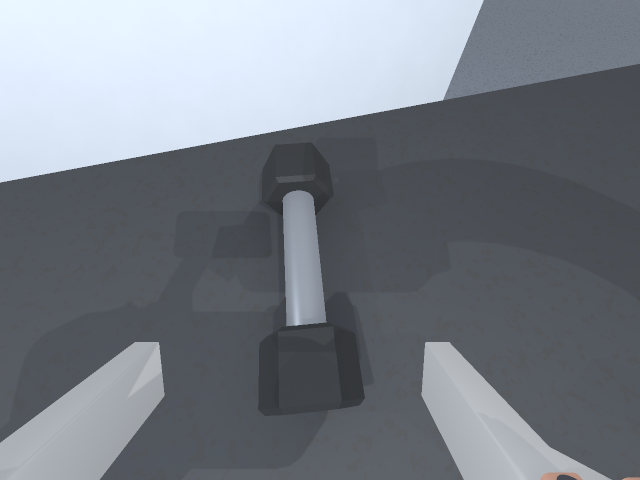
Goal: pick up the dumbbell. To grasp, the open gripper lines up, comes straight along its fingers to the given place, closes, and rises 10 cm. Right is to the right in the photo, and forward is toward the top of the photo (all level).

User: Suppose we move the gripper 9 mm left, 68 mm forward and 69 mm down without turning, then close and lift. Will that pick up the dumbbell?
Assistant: Yes.
